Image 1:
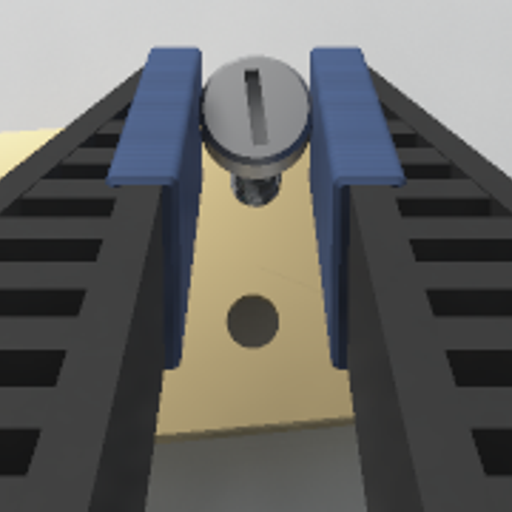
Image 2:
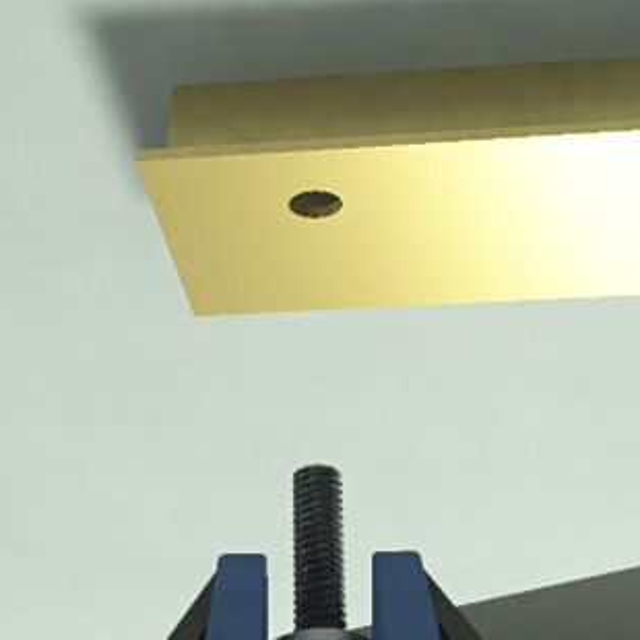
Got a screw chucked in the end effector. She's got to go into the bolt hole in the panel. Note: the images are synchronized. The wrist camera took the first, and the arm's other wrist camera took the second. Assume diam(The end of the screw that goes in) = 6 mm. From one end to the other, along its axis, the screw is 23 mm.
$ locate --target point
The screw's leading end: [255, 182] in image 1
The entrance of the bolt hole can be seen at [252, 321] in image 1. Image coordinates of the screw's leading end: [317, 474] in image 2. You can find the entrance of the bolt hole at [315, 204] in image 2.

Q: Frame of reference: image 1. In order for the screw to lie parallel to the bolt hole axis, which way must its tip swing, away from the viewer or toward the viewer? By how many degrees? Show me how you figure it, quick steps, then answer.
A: Tip at [255, 182]
20 mm back along its center line: [255, 118]
If it were straight, that would be at [256, 94]
The difference has a component of 23.1 px toward the viewer
At about 8.84 px/mm, that's 23.1 / 8.84 = 2.6 mm
Its back end leans asin(2.6 / 20) = 7° that way, so its tip points away from the viewer
=> toward, 7 deg
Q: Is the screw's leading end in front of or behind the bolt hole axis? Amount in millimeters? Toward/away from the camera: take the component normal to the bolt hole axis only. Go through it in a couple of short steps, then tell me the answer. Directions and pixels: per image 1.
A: Image 1: tip at [255, 182], bolt hole at [252, 321]
Image 2: tip at [317, 474], bolt hole at [315, 204]
Let g be the gap along the axis, d the offset away from image 1's camera, and s the offset to the right in image 1
s ≈ 0.3 mm
In image 1 it looks 14.8 mm out along the axis: 0.32 g + 0.95 d = 14.8
In image 2 it looks 31.4 mm out along the axis: 0.86 g + 0.51 d - 0.01 s = 31.4
Solving: g = 34.1 mm, d = 4.1 mm
=> behind, 4.1 mm
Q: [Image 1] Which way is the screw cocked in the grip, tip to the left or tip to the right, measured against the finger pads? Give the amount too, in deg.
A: 0 deg
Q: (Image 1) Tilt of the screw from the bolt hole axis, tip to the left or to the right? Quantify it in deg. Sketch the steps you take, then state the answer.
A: Tip at [255, 182]
20 mm back along its center line: [255, 118]
If it were straight, that would be at [256, 94]
The difference has a component of 0.4 px to the left
At about 9.92 px/mm, that's 0.4 / 9.92 = 0.0 mm
Its back end leans asin(0.0 / 20) = 0° that way
=> 0 deg
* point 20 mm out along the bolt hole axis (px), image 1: [252, 265]
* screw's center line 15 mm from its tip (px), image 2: [320, 610]
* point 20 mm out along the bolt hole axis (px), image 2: [318, 346]
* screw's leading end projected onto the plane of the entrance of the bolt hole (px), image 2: [312, 220]
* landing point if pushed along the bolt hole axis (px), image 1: [255, 290]
